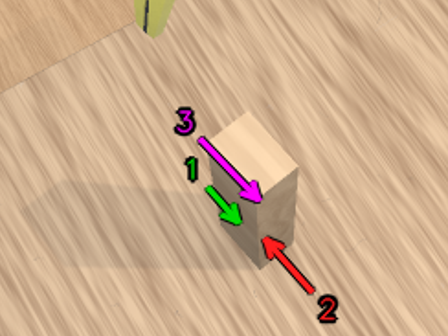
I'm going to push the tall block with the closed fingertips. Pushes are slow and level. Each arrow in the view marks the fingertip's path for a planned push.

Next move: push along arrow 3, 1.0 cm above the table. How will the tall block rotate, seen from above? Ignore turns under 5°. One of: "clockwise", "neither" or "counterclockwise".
clockwise
